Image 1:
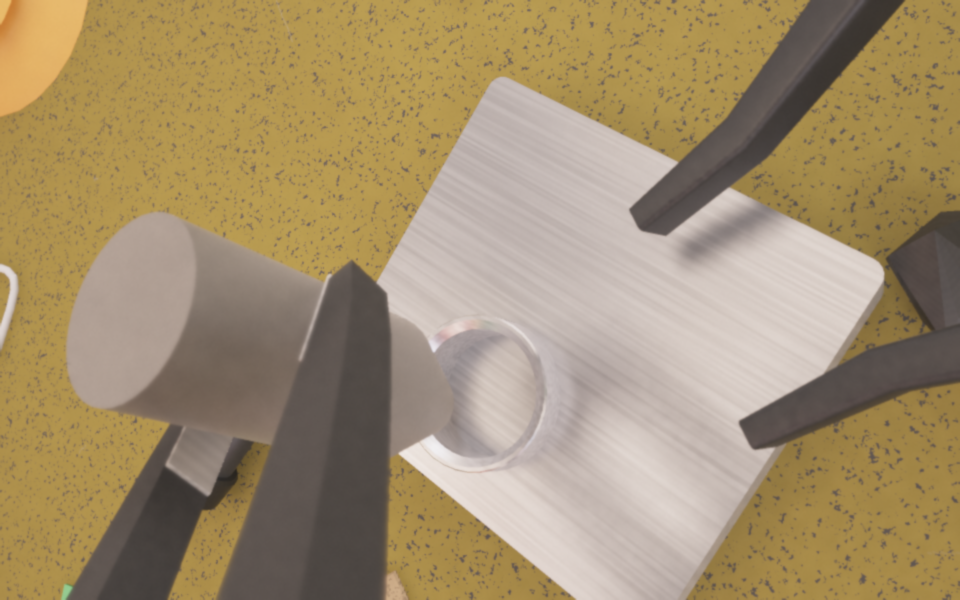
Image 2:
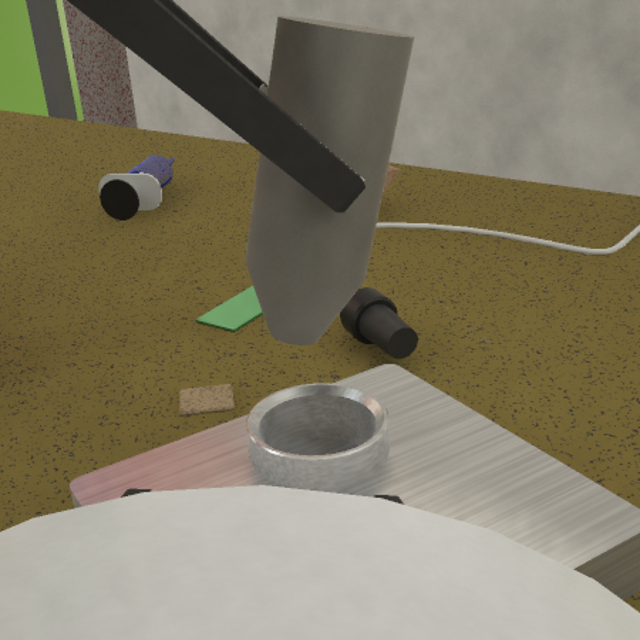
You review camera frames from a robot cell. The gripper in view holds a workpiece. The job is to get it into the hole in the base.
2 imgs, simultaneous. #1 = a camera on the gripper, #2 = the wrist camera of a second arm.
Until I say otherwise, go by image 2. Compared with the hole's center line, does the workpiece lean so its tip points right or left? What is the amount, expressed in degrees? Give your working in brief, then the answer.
Tip at (293, 335)
50 mm back along its center line: (328, 128)
If it were straight, that would be at (279, 129)
The difference has a component of 49.5 px right
At about 4.55 px/mm, that's 49.5 / 4.55 = 10.9 mm
Its rear end leans asin(10.9 / 50) = 13° that way, so its tip points left
Final answer: left, 13 degrees

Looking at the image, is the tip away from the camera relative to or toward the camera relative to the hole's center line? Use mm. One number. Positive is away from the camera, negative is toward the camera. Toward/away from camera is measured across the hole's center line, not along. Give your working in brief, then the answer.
Image 2: tip at (293, 335), hole at (316, 417)
Image 1: tip at (429, 405), hole at (472, 392)
Let g be the gap along the axis, d the offset away from image 2's camera, and s the offset to the right in image 2
s ≈ -4.5 mm
In image 2 it looks 20.7 mm out along the axis: 0.85 g + 0.53 d + 0.01 s = 20.7
In image 1 it looks 3.6 mm across the axis (down is positive): 0.52 d - 0.85 s = 3.6
Solving: g = 24.7 mm, d = -0.4 mm
Final answer: -0.4

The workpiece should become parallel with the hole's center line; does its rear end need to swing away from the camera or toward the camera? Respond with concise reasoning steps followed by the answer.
If it were straight, the workpiece would be seen about 64° from end-on
It's seen about 68° from end-on
Its rear end leans 68 - 64 = 4° away from the camera, so its tip points toward the camera
Final answer: toward
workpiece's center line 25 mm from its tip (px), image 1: (348, 379)
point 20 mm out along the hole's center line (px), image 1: (431, 388)
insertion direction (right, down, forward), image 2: [0.08, 0.87, 0.49]
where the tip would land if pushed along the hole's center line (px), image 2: (299, 419)
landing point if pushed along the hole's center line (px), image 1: (480, 408)
